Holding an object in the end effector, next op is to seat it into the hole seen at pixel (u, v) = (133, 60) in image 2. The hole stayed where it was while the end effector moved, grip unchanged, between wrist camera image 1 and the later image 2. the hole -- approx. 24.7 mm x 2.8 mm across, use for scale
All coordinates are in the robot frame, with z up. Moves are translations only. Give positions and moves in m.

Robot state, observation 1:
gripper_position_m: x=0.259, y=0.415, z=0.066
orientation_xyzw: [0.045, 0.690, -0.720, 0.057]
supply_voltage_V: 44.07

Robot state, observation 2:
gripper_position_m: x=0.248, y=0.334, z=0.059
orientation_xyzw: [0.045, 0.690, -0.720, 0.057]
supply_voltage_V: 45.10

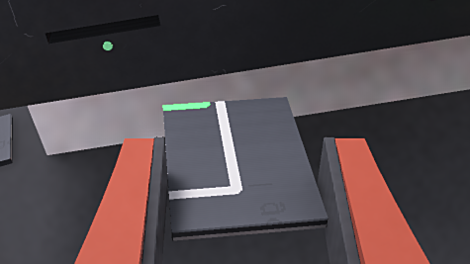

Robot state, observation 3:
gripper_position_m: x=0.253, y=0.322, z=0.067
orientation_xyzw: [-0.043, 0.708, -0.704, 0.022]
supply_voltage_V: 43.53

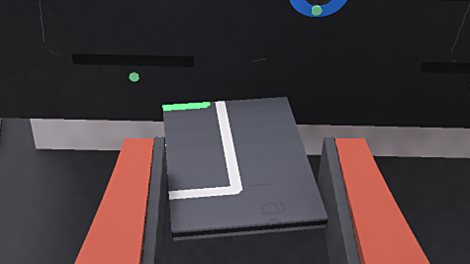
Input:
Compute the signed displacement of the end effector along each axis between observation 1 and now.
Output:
x=-0.006, y=-0.093, z=0.001
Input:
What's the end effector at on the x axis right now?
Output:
0.253 m
